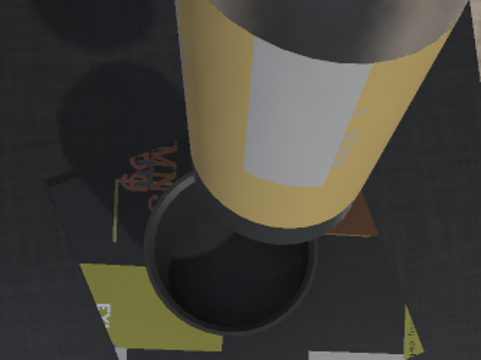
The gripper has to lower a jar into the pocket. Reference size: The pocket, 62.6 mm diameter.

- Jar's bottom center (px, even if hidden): (276, 170)
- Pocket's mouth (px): (232, 249)
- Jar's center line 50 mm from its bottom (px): (305, 38)
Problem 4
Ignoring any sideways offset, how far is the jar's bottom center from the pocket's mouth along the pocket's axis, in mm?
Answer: Unclear from nearly end-on: probably 20 to 40 mm. A side view would help.
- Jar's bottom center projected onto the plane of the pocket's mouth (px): (274, 202)
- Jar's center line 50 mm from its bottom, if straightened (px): (282, 87)
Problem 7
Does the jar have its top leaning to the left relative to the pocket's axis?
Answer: No
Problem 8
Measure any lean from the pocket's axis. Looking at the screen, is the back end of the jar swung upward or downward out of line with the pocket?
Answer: upward
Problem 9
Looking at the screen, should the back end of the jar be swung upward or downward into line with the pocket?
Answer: downward
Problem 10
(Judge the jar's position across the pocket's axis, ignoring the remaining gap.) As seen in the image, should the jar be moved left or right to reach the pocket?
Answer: Left
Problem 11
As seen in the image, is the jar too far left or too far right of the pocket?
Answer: Too far right
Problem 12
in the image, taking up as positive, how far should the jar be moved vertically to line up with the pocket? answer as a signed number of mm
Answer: -19.4 mm
